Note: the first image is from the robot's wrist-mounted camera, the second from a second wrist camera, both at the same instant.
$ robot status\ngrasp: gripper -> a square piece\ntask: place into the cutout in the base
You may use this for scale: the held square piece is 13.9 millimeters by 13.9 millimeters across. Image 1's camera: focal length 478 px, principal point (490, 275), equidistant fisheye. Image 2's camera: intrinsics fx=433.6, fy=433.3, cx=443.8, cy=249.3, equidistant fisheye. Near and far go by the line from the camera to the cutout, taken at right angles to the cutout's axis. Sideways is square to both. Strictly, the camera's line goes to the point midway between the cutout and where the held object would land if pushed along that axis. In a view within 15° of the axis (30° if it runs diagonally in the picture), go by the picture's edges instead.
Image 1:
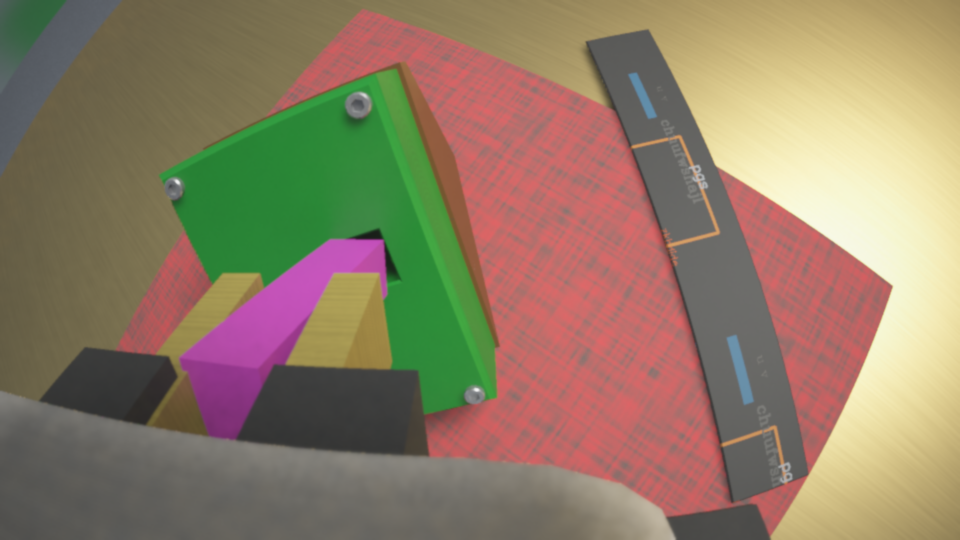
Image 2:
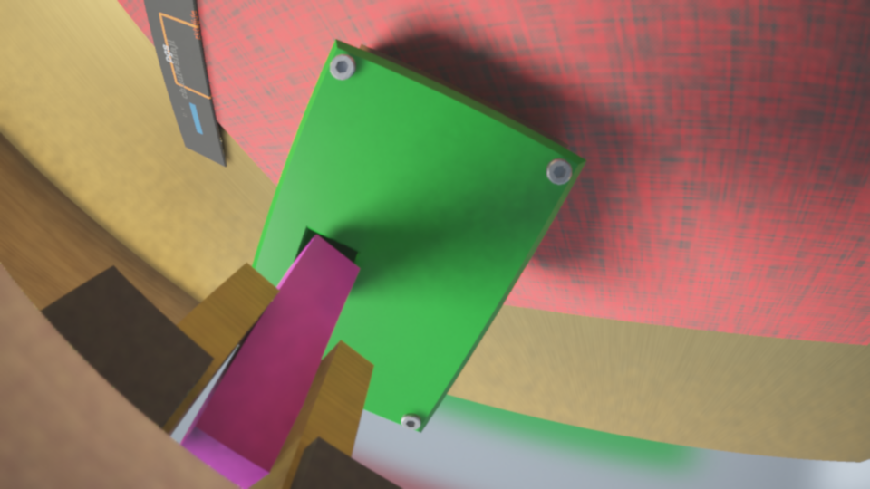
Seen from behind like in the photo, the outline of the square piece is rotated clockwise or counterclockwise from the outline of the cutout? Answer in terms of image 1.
clockwise
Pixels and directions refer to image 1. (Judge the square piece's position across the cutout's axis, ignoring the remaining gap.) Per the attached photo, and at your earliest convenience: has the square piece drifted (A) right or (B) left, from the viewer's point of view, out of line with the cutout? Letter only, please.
B
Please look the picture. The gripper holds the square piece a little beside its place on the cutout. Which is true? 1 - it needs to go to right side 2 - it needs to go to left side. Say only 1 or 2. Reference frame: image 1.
1
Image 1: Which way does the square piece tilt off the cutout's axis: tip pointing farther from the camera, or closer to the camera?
Farther
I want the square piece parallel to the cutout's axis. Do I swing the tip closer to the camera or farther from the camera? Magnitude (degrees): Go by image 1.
3° closer
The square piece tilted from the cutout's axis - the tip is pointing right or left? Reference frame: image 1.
Right
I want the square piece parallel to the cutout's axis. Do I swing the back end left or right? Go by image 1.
Right
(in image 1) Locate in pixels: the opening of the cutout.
(363, 264)
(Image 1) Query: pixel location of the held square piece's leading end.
(358, 266)
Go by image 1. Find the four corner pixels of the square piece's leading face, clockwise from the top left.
(330, 239), (383, 240), (387, 294), (335, 292)
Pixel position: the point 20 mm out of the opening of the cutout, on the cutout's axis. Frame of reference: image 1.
(343, 304)
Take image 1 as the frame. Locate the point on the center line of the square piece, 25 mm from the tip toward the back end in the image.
(319, 307)
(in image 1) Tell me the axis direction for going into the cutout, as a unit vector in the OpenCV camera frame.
[-0.02, -0.45, 0.89]
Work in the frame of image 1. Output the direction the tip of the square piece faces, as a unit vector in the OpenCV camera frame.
[0.07, -0.34, 0.94]
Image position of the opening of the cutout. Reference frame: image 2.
(323, 264)
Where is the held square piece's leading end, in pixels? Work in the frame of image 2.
(323, 268)
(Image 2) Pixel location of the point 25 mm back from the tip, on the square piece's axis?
(289, 329)
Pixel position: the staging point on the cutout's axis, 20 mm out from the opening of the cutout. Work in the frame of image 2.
(295, 297)
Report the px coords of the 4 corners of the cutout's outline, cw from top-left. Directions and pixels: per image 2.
(307, 228), (357, 252), (338, 297), (291, 274)
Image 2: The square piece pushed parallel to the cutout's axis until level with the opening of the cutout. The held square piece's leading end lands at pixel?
(325, 266)
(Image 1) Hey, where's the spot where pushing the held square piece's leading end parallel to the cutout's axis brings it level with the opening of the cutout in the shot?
(359, 264)
